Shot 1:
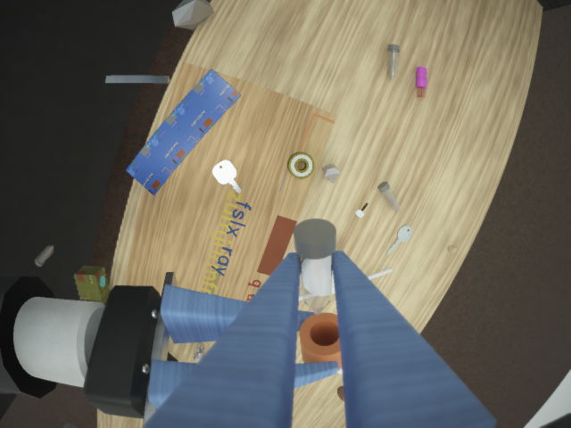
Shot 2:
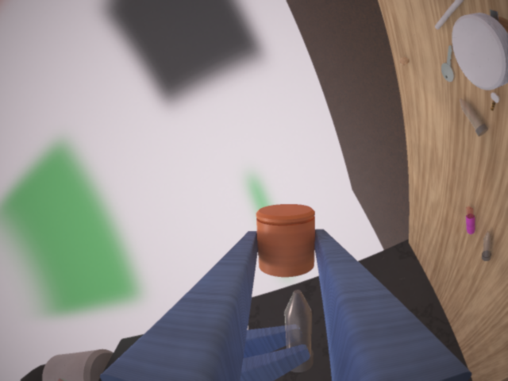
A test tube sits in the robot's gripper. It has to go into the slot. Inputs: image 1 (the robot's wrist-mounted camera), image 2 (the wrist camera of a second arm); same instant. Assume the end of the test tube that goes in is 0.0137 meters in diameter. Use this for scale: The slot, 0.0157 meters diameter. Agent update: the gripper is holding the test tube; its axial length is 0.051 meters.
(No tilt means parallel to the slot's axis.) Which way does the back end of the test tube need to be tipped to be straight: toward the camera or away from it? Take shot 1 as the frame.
The back end needs to be tipped toward the camera.
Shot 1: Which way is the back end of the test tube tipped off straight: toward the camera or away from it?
The back end is tipped away from the camera.
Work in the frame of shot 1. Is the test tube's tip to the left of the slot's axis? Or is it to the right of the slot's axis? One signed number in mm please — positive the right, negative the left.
-3.7
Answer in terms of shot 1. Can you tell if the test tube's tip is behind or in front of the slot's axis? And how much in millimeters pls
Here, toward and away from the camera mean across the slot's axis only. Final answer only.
Behind, 4.5 mm
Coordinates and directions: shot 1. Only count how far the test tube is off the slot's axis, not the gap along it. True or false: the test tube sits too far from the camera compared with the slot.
True
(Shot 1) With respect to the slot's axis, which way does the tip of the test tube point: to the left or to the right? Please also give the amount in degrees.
0 degrees
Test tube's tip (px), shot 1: (317, 311)
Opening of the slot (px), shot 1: (324, 333)
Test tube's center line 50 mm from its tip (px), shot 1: (314, 232)
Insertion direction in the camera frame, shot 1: [0.09, 0.79, 0.60]
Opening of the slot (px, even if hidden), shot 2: (286, 264)
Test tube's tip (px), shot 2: (297, 291)
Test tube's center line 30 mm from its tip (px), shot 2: (298, 337)
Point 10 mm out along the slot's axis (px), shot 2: (286, 282)
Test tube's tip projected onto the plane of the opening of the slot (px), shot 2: (297, 266)
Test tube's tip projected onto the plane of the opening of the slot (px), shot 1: (317, 325)
